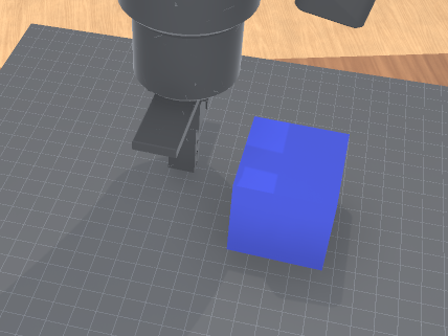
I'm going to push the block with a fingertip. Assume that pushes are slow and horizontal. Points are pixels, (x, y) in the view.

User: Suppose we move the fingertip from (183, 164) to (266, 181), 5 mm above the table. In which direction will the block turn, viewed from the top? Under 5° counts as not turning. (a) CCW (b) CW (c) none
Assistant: b
